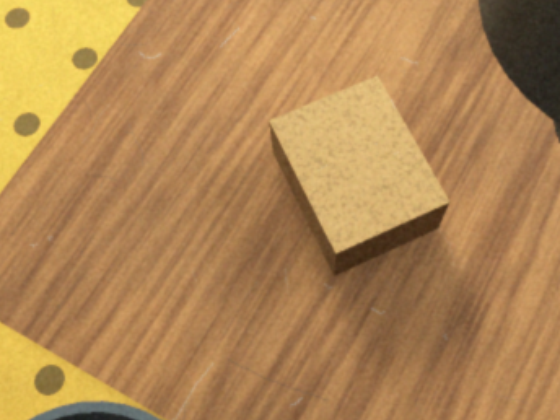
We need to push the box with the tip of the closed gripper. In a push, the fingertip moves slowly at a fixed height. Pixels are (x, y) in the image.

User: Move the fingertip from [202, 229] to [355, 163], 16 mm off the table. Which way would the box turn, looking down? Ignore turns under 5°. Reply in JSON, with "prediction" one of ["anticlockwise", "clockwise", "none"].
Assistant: {"prediction": "clockwise"}
